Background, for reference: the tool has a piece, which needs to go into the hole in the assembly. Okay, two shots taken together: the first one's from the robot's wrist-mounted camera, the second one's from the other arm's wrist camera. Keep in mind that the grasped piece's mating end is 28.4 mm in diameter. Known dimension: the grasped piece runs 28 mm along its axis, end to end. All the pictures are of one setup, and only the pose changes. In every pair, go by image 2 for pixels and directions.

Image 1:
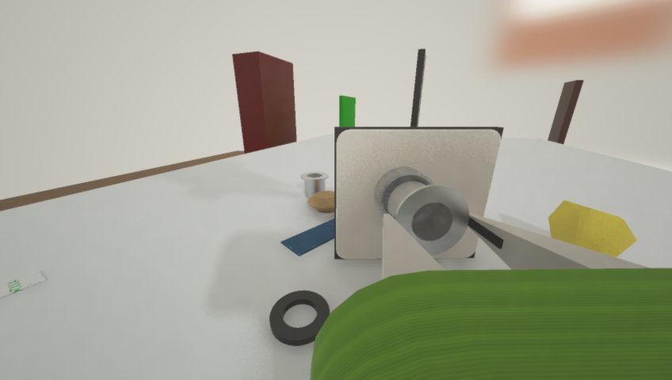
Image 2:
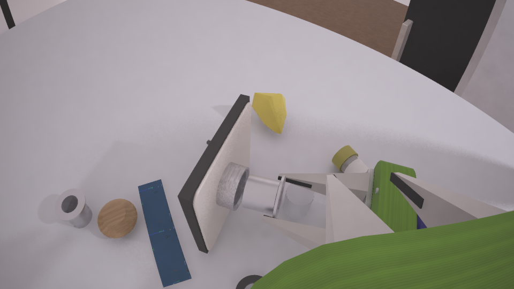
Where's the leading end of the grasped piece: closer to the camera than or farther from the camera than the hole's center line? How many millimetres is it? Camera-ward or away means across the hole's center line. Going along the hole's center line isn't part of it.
0.4 mm closer
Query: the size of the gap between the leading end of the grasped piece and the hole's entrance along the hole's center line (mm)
5.1

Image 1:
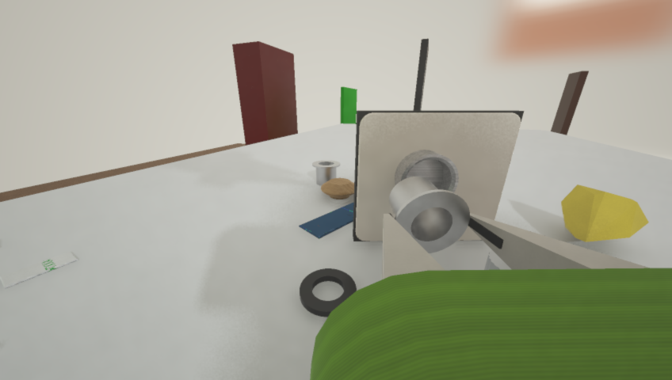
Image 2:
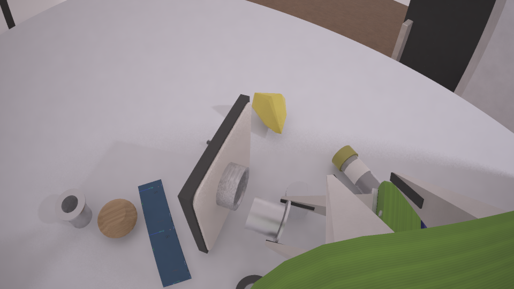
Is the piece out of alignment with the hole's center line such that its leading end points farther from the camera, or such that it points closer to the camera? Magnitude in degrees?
7 deg closer
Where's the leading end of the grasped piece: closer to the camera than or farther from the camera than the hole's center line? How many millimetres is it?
3.0 mm closer
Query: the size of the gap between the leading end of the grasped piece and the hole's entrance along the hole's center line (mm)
12.9

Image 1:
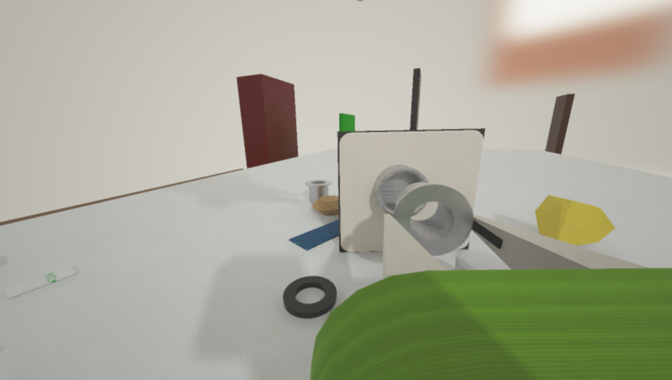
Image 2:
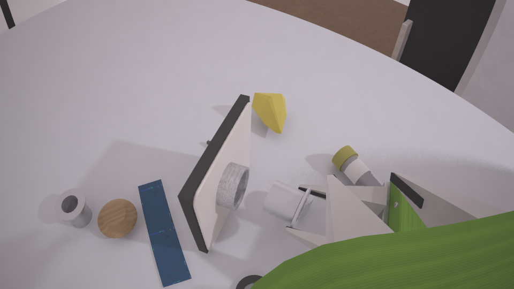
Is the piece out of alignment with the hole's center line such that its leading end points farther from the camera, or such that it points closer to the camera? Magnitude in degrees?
5 deg farther
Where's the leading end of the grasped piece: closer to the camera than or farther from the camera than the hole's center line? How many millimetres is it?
1.2 mm farther
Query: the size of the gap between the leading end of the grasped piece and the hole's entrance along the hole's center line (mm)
24.4

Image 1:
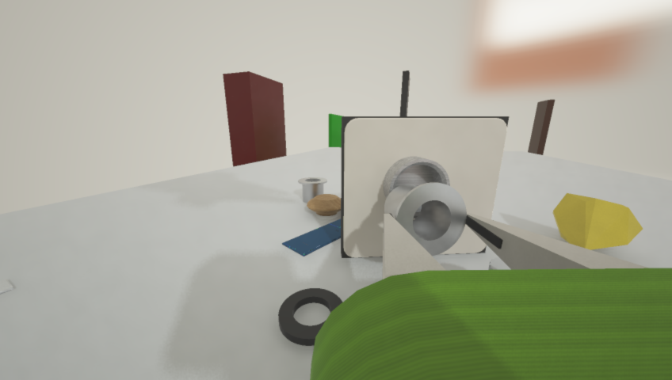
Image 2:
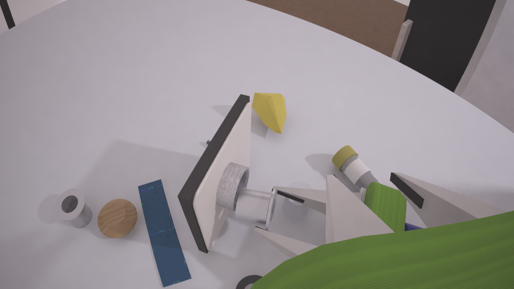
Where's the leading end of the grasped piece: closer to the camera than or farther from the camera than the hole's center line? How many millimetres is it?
4.7 mm farther
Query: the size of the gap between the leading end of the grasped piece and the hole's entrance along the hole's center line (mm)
1.9

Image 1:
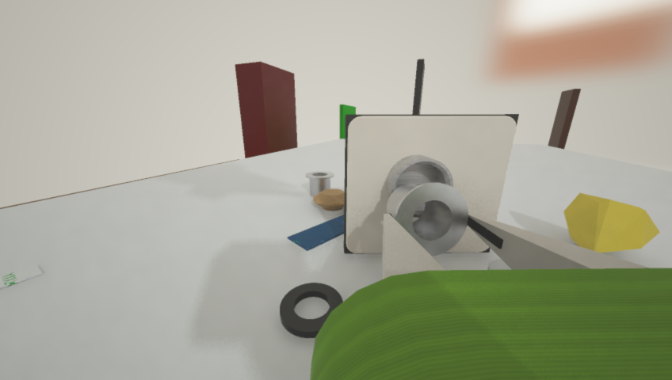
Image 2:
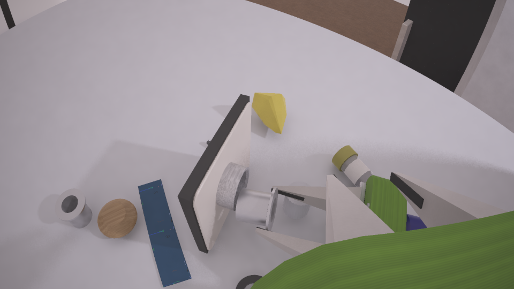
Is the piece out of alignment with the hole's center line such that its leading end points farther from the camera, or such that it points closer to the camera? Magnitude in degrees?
3 deg farther
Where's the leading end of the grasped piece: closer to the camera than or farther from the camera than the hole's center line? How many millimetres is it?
5.3 mm farther
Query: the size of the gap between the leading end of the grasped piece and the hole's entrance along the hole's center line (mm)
2.3
